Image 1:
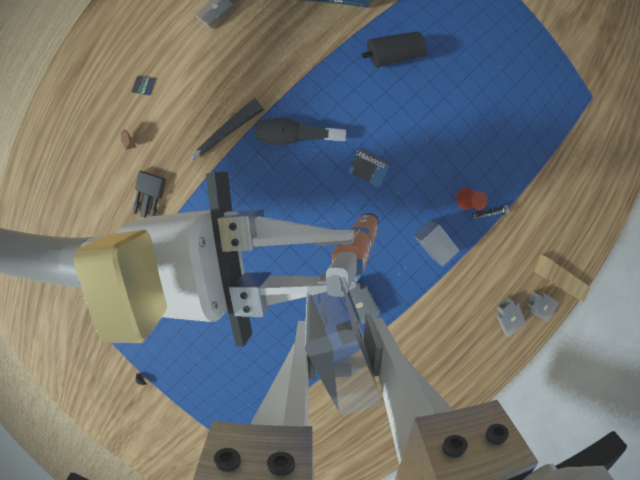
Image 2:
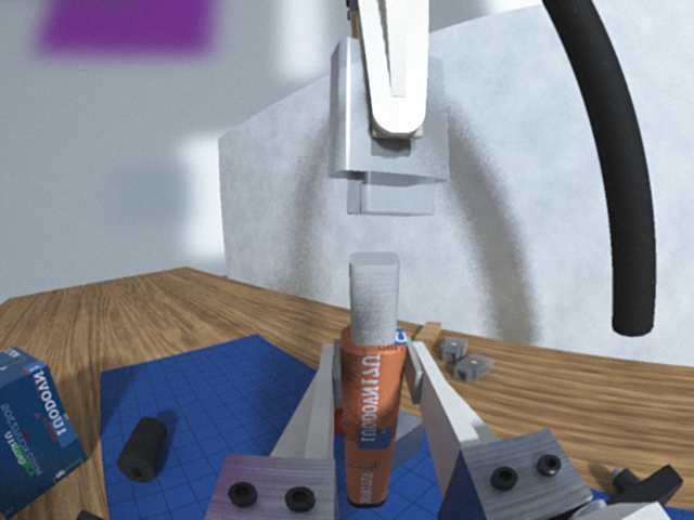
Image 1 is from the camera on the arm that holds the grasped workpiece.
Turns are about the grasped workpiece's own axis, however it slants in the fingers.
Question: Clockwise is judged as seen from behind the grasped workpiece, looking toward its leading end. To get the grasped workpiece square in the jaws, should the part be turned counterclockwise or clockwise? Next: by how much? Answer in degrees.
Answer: 20.2 degrees clockwise
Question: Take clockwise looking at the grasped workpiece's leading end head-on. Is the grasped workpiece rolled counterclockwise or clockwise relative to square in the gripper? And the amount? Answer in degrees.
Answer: 20.2 degrees clockwise
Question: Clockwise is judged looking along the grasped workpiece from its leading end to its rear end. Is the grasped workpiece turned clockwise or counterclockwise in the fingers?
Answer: clockwise
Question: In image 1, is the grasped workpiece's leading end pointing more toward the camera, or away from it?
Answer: away
